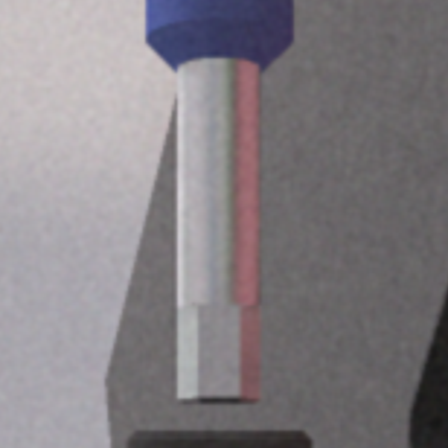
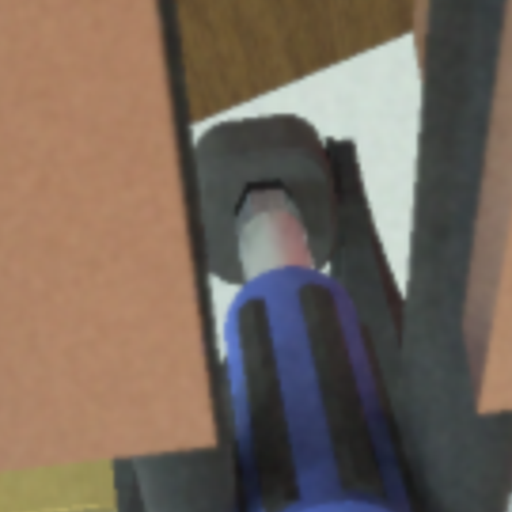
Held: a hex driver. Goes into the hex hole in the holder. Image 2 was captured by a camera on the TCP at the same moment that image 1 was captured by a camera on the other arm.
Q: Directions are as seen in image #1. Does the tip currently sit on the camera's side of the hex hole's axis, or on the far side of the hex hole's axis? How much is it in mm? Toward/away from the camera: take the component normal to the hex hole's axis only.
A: 0.0 mm
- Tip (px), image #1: x=219, y=403
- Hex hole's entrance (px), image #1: x=219, y=431
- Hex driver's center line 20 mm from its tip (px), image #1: x=219, y=212
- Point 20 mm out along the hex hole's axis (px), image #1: x=219, y=240
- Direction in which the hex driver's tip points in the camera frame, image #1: [0.00, 1.00, -0.01]
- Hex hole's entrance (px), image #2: x=266, y=208
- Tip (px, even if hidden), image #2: x=267, y=216
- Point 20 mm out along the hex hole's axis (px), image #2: x=277, y=262
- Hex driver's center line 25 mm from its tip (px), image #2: x=282, y=286
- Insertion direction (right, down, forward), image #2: [-0.02, -0.52, 0.85]
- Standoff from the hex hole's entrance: 2.9 mm
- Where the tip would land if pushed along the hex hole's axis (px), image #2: x=266, y=208
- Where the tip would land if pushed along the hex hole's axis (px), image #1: x=219, y=431
